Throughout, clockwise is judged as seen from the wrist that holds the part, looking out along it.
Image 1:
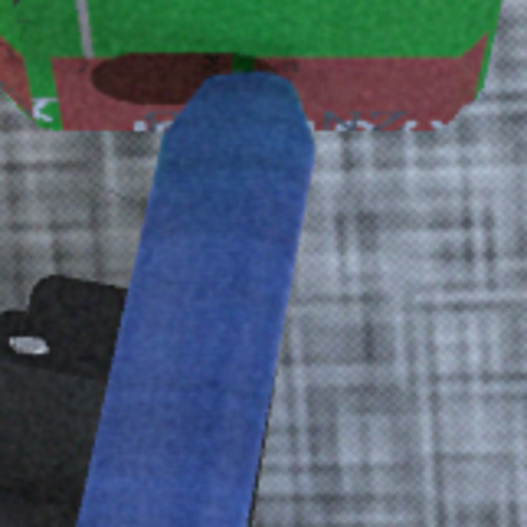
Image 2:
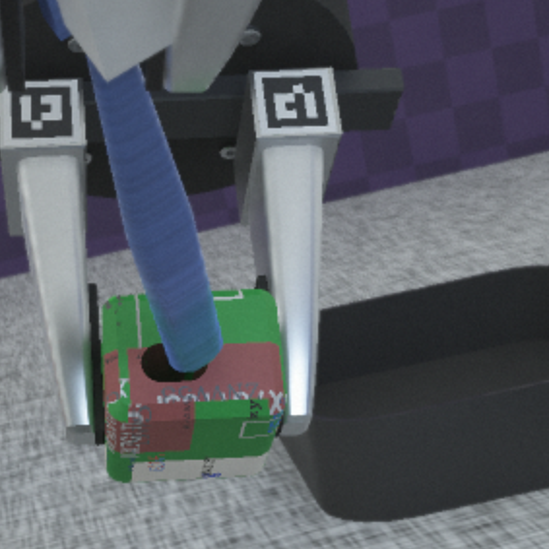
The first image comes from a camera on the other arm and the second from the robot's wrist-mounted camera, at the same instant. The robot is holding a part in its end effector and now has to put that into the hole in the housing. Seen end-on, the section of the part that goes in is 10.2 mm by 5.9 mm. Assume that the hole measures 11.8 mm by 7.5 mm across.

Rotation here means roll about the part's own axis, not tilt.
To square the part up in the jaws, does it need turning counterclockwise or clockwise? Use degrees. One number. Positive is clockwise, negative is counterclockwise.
29.3
